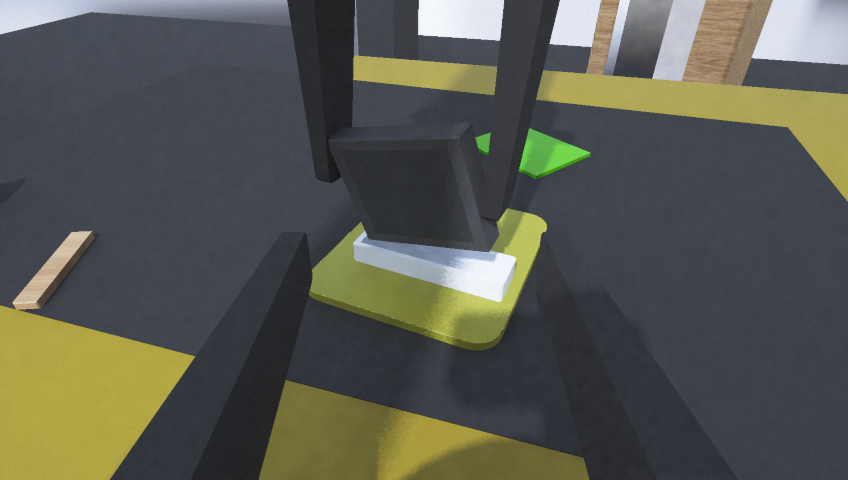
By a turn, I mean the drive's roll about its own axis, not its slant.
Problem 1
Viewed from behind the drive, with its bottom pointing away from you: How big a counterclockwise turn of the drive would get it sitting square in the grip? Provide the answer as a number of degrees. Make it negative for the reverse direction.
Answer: 5

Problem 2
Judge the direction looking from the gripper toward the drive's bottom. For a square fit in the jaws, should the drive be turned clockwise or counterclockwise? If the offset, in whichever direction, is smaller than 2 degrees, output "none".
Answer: counterclockwise
